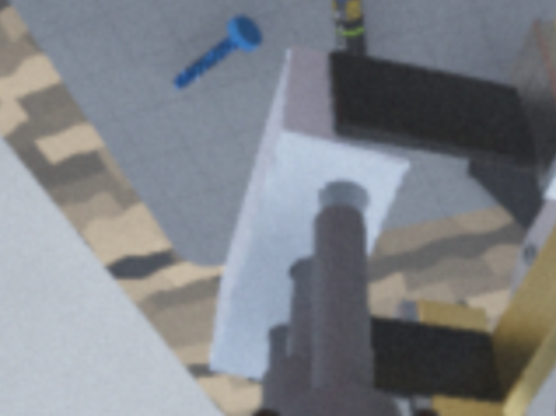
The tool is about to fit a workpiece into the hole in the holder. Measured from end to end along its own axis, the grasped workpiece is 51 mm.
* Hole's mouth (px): [342, 200]
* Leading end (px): [339, 223]
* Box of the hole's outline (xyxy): [318, 181, 367, 218]
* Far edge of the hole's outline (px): [342, 218]
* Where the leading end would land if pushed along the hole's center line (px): [343, 143]
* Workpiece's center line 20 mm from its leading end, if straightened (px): [335, 325]

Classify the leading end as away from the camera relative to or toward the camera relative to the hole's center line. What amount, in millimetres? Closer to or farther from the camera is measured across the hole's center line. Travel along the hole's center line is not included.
12.3 mm toward

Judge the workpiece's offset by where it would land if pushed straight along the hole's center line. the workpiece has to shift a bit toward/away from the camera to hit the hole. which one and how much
away, 12.3 mm

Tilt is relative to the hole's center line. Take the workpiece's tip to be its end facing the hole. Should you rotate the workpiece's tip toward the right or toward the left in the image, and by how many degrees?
Toward the right, 3°
